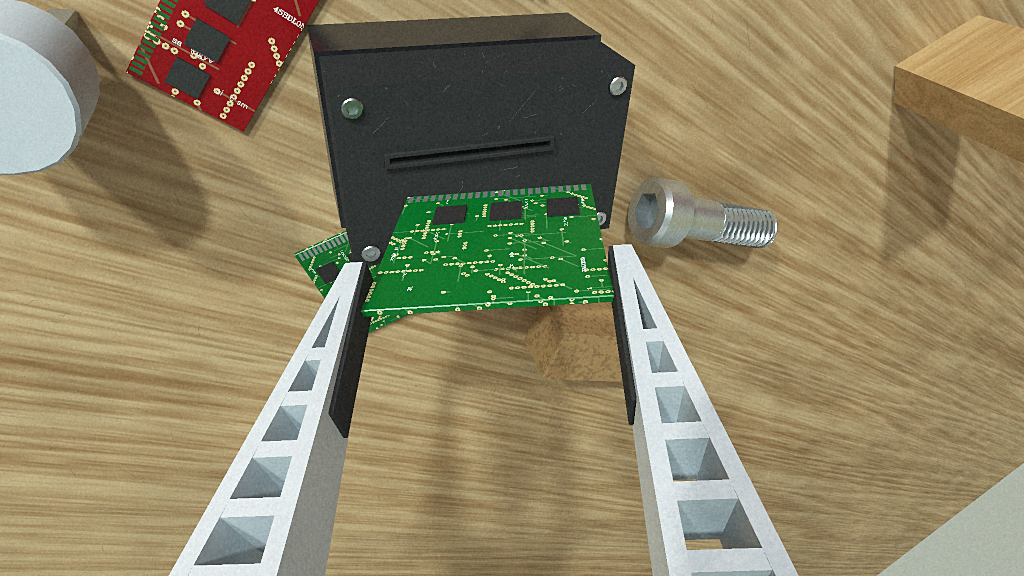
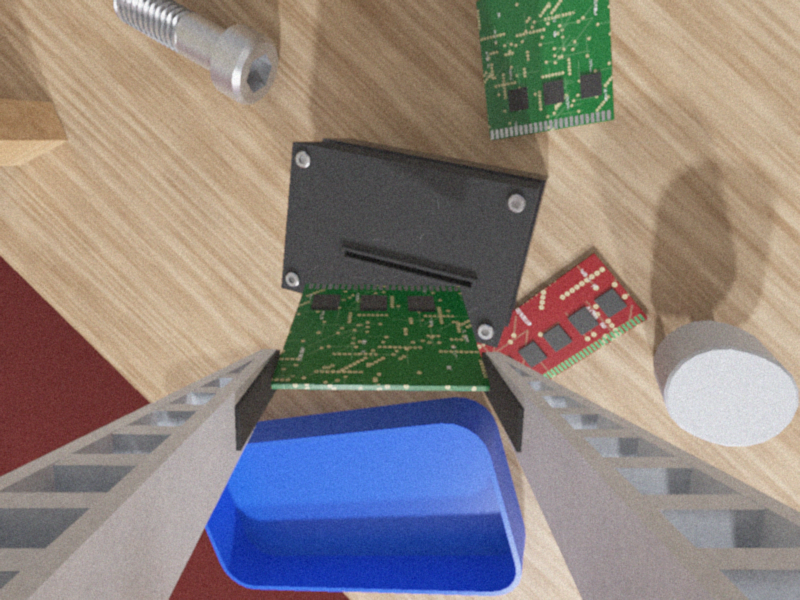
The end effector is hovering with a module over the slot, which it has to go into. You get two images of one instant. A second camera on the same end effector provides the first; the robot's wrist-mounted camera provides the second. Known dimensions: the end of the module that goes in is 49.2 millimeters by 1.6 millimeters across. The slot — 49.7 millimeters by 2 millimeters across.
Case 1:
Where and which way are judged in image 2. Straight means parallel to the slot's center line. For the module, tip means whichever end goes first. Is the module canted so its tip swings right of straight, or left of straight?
Left
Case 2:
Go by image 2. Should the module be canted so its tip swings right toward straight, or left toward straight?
Right
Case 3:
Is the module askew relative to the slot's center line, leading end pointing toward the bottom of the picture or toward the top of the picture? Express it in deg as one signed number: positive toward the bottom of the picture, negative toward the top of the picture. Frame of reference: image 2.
-9
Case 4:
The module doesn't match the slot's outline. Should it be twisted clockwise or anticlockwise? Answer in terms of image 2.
clockwise
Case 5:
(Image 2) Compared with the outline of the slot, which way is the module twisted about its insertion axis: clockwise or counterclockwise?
It's twisted counterclockwise.
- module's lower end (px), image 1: (498, 192)
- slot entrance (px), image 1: (473, 152)
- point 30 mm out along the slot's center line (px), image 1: (504, 201)
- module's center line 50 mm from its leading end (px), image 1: (487, 295)
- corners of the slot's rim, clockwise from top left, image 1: (390, 158), (550, 141), (549, 147), (391, 165)
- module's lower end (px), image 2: (382, 286)
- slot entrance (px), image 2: (405, 268)
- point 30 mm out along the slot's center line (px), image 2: (377, 290)
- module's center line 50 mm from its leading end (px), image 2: (381, 377)
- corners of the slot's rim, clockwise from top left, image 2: (344, 250), (471, 282), (470, 287), (344, 255)
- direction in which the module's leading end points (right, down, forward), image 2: [-0.02, -0.44, 0.90]
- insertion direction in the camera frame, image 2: [0.31, -0.29, 0.91]
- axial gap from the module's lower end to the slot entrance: 25.2 mm
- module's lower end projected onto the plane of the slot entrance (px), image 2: (406, 268)
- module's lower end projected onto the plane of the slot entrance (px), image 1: (473, 152)
